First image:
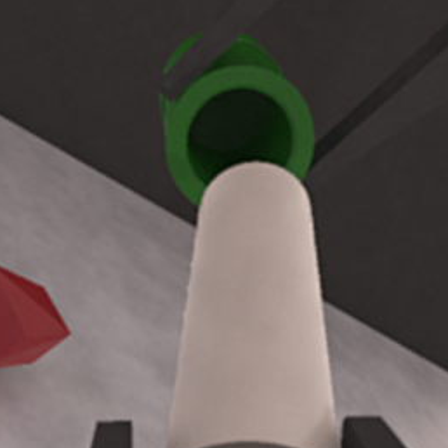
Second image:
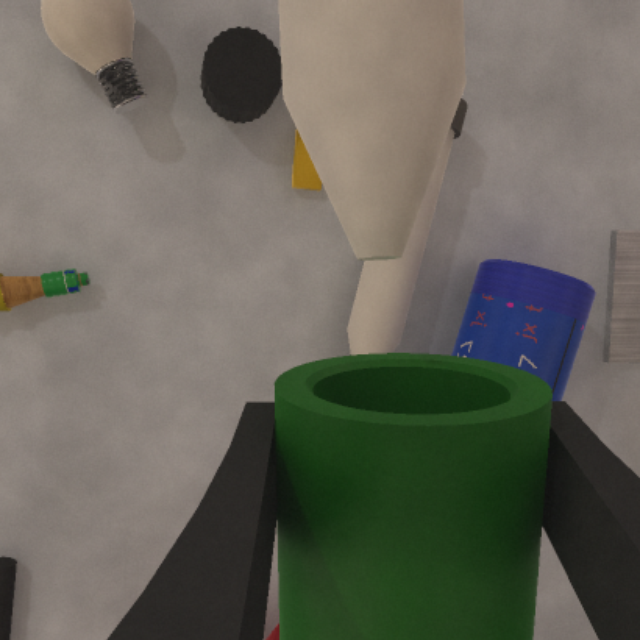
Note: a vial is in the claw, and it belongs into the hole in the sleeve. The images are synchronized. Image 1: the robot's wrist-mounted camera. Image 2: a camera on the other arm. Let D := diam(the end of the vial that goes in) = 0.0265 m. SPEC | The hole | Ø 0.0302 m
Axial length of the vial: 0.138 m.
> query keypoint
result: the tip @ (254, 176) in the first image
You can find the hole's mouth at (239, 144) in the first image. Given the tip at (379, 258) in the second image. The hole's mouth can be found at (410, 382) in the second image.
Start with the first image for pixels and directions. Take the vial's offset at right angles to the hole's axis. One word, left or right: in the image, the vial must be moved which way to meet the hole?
left
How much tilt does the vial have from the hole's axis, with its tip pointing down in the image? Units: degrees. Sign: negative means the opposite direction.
-8
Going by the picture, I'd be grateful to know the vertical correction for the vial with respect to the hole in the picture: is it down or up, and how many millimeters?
Up, 4.3 mm
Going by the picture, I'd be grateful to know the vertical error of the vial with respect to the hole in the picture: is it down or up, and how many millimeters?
Down, 4.3 mm
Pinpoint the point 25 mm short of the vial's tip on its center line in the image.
(254, 217)
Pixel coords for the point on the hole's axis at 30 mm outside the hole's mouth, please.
(249, 170)
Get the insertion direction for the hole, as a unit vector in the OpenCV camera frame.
[0.00, -0.48, 0.88]
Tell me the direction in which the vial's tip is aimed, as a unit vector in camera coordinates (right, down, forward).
[0.10, -0.60, 0.79]
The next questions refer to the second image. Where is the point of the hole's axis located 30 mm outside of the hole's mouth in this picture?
(415, 181)
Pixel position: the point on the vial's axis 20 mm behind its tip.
(374, 120)
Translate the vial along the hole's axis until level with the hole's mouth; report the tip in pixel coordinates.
(377, 381)
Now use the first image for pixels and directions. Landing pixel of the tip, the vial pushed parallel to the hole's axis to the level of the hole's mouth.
(248, 160)
